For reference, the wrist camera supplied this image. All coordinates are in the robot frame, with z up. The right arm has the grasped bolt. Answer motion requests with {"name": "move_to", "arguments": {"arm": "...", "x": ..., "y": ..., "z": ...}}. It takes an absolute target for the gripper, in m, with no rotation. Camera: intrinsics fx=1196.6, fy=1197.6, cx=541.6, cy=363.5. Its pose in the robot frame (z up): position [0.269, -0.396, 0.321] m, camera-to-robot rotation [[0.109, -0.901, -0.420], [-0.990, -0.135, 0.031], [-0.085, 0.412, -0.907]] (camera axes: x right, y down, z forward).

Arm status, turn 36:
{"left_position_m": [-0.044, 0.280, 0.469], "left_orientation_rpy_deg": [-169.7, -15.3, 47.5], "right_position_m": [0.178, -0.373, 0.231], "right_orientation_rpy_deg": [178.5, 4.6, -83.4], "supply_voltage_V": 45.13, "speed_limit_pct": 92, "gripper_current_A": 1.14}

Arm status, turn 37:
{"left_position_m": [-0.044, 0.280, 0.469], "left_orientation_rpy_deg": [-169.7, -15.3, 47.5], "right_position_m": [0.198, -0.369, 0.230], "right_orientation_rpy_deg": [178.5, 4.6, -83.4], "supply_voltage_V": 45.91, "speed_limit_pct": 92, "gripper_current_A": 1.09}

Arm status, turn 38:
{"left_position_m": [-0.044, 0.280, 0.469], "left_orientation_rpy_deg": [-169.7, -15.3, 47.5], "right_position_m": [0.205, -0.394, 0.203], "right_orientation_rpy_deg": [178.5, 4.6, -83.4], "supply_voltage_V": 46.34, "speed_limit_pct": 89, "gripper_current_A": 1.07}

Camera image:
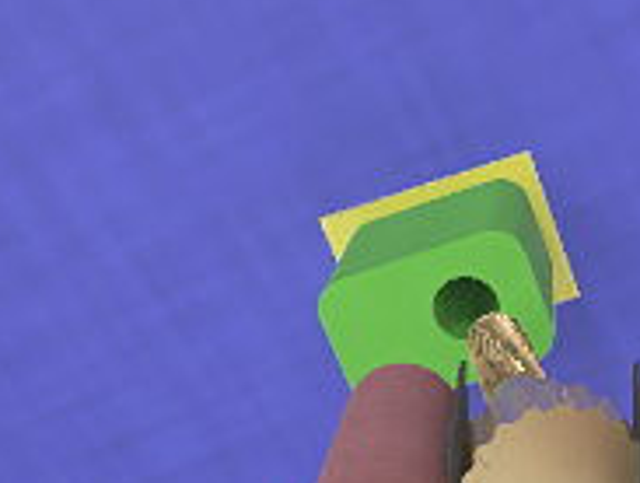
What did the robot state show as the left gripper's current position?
[-0.044, 0.280, 0.469]
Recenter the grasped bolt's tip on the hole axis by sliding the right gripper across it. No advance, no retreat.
{"name": "move_to", "arguments": {"arm": "right", "x": 0.205, "y": -0.389, "z": 0.203}}
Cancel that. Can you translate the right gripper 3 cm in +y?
{"name": "move_to", "arguments": {"arm": "right", "x": 0.205, "y": -0.364, "z": 0.203}}
